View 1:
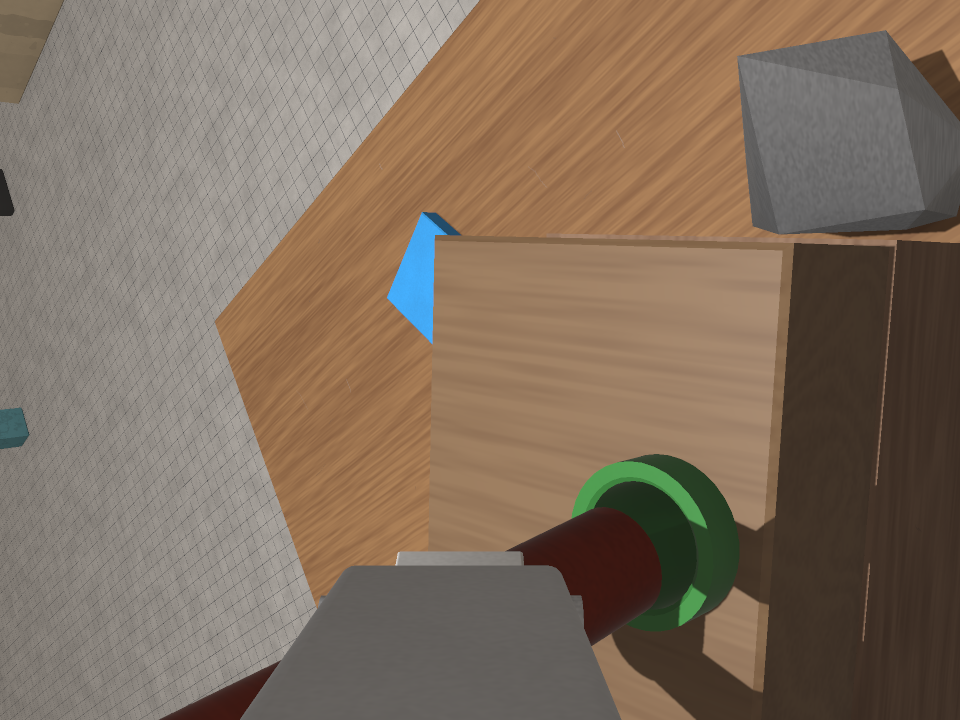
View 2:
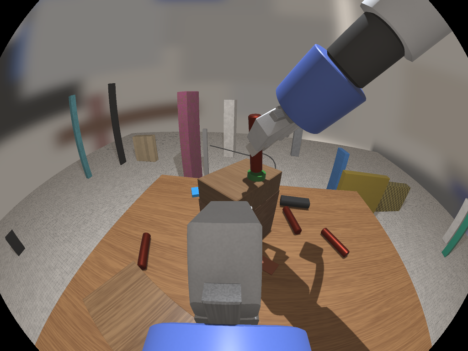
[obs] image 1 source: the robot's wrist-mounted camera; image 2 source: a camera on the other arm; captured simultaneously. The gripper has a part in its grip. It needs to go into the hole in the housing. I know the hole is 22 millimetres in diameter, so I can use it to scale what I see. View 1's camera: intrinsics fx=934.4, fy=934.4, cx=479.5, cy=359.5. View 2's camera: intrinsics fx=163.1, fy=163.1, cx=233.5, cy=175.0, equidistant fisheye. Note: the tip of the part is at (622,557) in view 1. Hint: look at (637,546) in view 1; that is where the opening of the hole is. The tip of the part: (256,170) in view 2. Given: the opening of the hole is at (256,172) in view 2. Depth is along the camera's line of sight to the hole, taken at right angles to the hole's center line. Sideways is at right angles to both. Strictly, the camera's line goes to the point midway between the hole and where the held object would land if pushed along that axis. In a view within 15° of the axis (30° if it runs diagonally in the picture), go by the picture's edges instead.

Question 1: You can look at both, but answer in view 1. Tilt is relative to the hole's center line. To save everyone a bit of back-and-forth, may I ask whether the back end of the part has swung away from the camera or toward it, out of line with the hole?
Away
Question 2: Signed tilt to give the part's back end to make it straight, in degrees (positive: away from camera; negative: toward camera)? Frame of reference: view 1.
-5°
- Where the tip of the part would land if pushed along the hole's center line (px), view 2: (256,172)
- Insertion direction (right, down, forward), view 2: [-0.02, 0.88, 0.47]
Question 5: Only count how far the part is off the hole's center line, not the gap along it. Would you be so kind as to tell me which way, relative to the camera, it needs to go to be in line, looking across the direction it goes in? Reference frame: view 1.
Toward the camera
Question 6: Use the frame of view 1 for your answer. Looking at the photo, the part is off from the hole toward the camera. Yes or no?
No
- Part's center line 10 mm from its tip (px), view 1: (584,578)
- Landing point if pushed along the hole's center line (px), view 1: (634,552)
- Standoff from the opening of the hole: 0.37 cm
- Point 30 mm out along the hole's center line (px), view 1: (519,589)
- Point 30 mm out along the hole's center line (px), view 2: (258,154)
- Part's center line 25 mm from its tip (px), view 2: (256,156)
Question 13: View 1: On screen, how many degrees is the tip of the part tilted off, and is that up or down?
6°, up
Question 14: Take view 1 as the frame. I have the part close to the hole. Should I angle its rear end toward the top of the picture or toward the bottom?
Top
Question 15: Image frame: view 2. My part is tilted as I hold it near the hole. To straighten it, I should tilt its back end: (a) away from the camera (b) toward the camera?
a
